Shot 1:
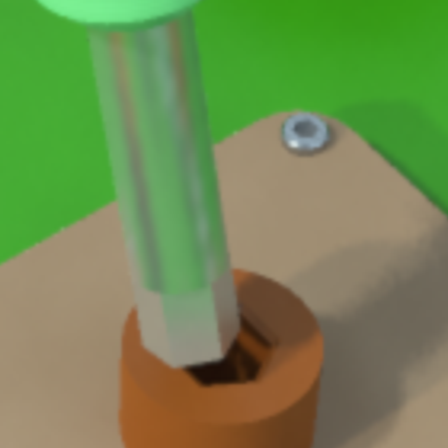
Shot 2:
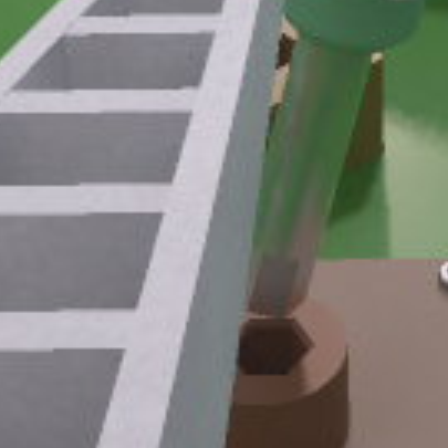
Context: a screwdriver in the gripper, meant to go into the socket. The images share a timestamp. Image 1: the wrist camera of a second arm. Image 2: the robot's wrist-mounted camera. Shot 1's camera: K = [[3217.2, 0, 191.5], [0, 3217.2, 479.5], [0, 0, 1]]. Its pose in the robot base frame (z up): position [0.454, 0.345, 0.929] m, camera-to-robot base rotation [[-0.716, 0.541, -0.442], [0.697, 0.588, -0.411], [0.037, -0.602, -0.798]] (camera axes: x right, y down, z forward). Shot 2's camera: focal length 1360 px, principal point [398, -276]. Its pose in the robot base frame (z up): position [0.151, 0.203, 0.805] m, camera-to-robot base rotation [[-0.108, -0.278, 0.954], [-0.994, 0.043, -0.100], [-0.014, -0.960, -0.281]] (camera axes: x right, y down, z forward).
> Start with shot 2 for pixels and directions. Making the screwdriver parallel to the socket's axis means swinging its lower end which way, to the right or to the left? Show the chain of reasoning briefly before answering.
Lower end at [267, 296]
30 mm back along its center line: [319, 104]
If it were straight, that would be at [258, 98]
The difference has a component of 60.9 px to the right
At about 7.88 px/mm, that's 60.9 / 7.88 = 7.7 mm
Its top leans asin(7.7 / 30) = 15° that way, so its lower end points to the left
So: Right
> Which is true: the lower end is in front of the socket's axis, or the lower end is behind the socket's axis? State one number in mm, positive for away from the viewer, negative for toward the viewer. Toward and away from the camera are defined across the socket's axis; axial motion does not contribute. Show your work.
Shot 2: lower end at [267, 296], socket at [269, 345]
Shot 1: lower end at [192, 341], socket at [222, 344]
Let g be the gap along the axis, d the offset away from shot 2's camera, and s the offset to the right in shot 2
s ≈ 0.1 mm
In shot 2 it looks 6.0 mm out along the axis: 0.76 g + 0.65 d = 6.0
In shot 1 it looks 0.1 mm out along the axis: 0.64 g - 0.58 d + 0.51 s = 0.1
Solving: g = 4.1 mm, d = 4.4 mm
So: +4.4
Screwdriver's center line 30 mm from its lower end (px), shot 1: [152, 93]
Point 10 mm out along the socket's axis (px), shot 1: [227, 280]
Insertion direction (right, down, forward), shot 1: [-0.04, 0.60, 0.80]
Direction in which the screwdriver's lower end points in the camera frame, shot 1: [0.13, 0.75, 0.65]
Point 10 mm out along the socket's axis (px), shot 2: [266, 281]
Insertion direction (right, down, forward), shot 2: [0.01, 0.96, 0.28]
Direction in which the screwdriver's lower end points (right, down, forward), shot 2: [-0.25, 0.93, 0.27]
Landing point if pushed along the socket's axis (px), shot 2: [268, 322]
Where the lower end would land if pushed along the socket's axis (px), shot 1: [191, 367]
